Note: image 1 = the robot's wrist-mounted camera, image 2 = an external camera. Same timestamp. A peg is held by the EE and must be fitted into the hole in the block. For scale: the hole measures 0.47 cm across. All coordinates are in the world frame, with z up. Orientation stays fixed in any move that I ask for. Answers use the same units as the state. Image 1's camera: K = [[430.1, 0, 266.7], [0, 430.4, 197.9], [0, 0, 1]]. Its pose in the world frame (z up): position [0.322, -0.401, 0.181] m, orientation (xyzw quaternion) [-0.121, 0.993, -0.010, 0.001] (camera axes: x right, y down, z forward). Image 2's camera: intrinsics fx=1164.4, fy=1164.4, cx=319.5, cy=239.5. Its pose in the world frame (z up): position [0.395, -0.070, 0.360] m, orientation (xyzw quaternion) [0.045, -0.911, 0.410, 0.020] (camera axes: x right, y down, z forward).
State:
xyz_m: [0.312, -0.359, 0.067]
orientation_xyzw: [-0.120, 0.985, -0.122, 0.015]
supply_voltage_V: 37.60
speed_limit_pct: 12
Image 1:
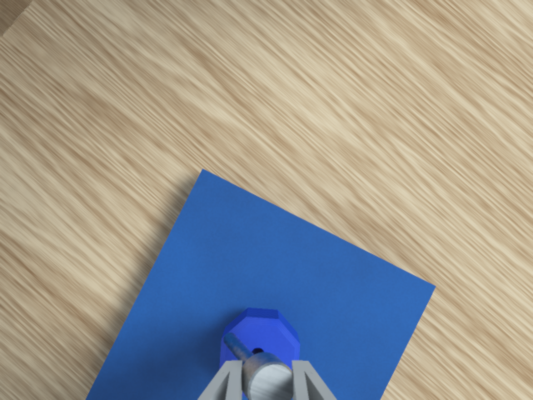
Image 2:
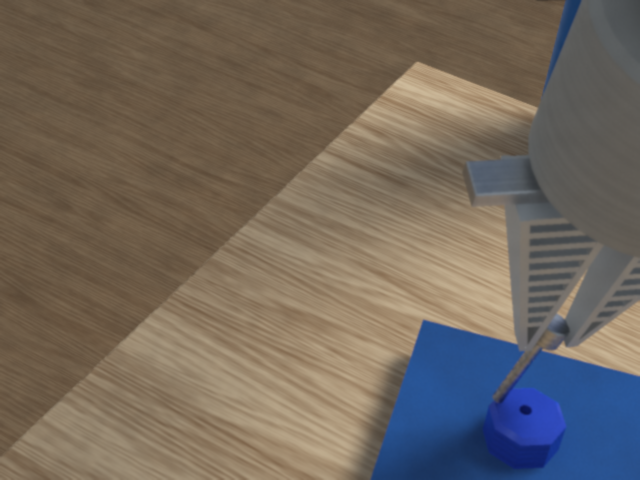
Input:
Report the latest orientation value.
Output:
[-0.120, 0.985, -0.122, 0.015]

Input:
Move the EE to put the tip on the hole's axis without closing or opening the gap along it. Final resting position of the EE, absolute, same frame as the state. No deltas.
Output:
[0.302, -0.356, 0.067]

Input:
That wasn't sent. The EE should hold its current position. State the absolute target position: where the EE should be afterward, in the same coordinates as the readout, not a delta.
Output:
[0.312, -0.359, 0.067]
